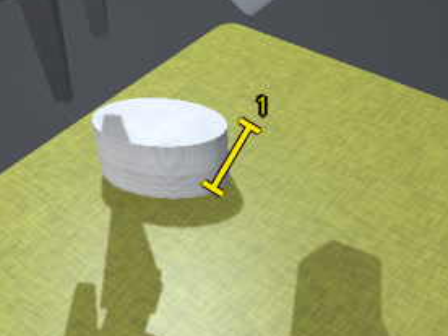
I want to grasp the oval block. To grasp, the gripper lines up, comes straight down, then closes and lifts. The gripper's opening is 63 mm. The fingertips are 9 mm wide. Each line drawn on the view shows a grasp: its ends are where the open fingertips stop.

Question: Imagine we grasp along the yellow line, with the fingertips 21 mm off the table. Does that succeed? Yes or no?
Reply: No
